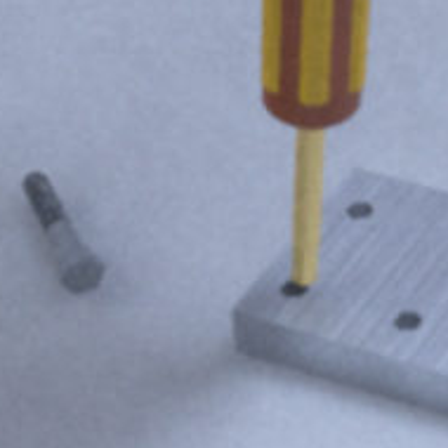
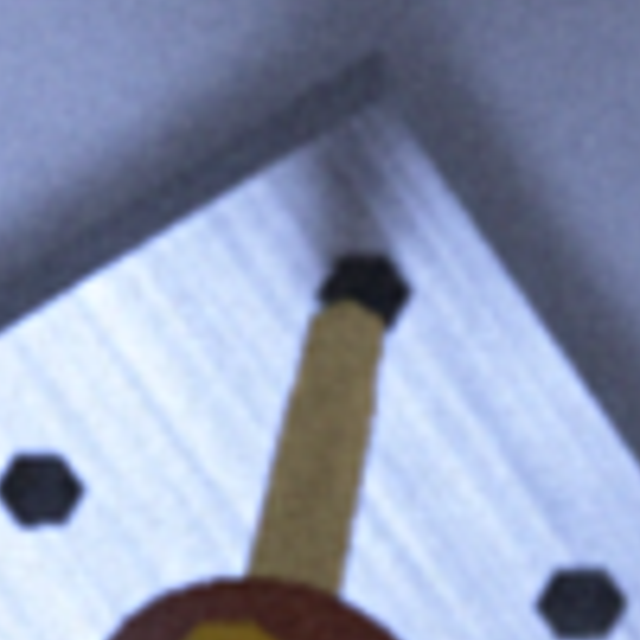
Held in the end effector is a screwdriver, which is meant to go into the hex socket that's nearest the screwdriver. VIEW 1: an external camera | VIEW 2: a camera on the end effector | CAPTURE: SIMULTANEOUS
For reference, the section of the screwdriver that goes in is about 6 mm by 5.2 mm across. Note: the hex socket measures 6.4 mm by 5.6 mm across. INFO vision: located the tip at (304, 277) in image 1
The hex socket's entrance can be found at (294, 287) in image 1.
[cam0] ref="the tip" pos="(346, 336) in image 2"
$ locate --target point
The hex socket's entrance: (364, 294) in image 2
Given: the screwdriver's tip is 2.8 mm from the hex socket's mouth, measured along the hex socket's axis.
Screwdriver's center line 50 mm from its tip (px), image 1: (311, 94)
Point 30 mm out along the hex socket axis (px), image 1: (280, 175)
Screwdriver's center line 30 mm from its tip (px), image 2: (299, 556)
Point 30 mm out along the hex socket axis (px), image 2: (379, 472)
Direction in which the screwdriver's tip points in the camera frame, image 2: [0.22, -0.40, 0.89]
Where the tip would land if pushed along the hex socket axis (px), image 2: (345, 321)
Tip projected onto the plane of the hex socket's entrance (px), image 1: (305, 287)
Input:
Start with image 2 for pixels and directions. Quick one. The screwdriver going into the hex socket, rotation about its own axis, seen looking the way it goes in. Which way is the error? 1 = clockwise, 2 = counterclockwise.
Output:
2
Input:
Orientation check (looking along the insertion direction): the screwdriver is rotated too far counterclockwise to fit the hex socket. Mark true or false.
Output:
True
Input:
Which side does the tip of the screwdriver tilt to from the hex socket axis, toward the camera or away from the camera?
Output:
Toward
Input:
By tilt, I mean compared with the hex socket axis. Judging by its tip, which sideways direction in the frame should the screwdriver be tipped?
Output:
Left
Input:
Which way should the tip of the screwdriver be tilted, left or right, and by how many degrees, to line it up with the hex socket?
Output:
Left, 7 degrees
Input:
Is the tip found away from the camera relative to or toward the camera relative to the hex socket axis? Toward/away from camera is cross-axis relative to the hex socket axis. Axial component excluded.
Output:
Away
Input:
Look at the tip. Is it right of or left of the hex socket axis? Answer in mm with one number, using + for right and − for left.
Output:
-1
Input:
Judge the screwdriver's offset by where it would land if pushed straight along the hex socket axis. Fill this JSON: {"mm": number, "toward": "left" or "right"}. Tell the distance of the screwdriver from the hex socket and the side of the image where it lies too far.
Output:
{"mm": 1, "toward": "left"}
